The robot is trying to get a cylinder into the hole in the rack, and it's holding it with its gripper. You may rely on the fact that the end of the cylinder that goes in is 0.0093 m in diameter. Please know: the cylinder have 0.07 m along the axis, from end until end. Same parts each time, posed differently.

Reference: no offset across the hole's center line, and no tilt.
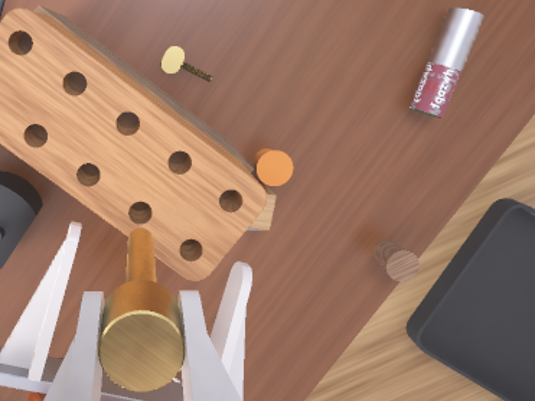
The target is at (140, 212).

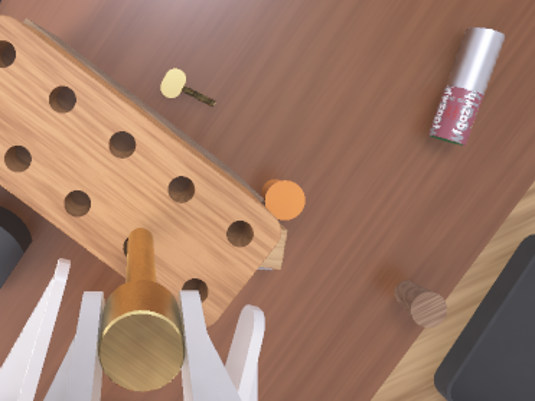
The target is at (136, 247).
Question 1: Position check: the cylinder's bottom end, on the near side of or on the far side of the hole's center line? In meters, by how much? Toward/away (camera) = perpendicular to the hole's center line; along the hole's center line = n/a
near side, 0.0038 m

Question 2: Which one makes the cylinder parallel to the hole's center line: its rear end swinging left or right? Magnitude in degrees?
0 degrees

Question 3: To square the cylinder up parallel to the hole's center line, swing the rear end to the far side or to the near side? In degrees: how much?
near side, 4 degrees

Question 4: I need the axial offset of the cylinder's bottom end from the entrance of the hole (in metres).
0.0019 m

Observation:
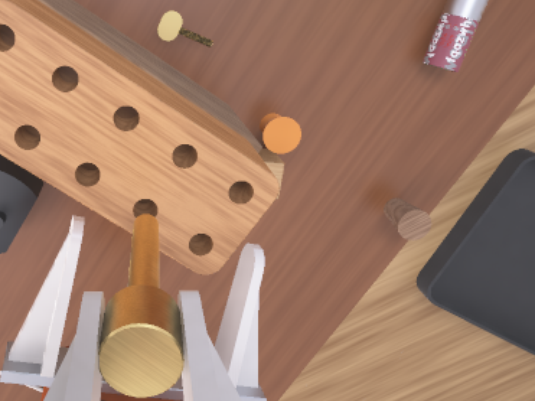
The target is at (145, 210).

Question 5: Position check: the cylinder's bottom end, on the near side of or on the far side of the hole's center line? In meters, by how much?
near side, 0.0027 m

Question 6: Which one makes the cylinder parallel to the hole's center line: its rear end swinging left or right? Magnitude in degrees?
right, 3 degrees

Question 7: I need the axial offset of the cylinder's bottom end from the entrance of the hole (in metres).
0.0178 m

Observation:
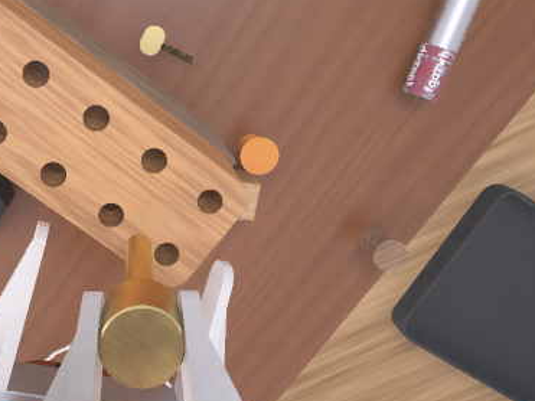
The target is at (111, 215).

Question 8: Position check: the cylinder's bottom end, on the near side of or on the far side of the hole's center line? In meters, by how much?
far side, 0.0067 m

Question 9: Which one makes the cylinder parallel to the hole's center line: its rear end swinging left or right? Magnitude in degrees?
right, 1 degree

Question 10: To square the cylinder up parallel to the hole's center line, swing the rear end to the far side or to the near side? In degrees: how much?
far side, 6 degrees

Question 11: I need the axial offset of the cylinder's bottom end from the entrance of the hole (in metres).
0.0122 m

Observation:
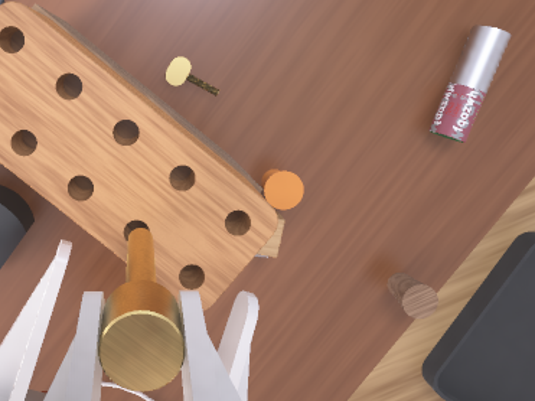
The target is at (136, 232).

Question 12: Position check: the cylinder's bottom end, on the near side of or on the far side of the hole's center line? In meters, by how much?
near side, 0.0002 m

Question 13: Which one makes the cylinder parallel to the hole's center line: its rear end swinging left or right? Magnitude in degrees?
left, 1 degree

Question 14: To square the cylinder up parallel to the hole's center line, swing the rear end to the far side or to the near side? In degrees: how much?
near side, 2 degrees

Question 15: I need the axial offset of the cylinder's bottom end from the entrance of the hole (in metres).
0.0077 m

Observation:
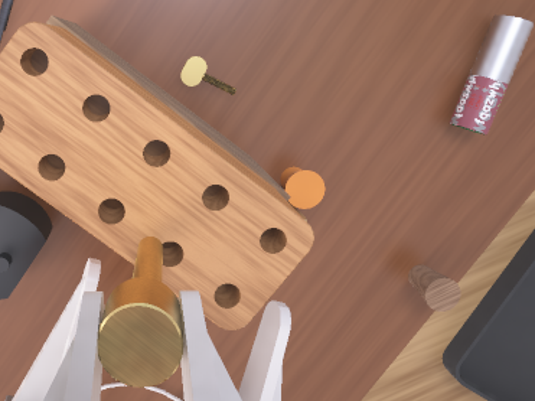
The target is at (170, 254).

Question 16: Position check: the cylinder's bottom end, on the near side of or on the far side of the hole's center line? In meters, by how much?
near side, 0.0045 m

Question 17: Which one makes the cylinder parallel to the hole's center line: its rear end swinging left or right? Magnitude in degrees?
right, 3 degrees

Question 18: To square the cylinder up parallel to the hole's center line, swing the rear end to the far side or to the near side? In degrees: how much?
far side, 4 degrees

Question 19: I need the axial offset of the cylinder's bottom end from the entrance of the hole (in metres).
0.0030 m

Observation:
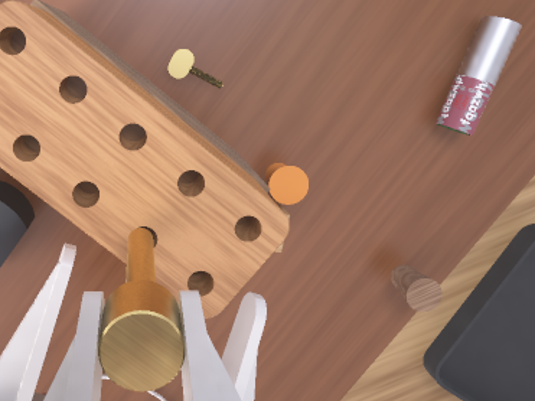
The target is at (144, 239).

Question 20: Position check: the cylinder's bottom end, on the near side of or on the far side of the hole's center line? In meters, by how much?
near side, 0.0009 m

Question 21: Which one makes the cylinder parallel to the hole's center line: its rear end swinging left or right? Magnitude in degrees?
0 degrees

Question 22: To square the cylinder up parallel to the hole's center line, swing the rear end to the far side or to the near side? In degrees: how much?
0 degrees

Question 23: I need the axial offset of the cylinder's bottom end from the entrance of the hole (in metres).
0.0020 m
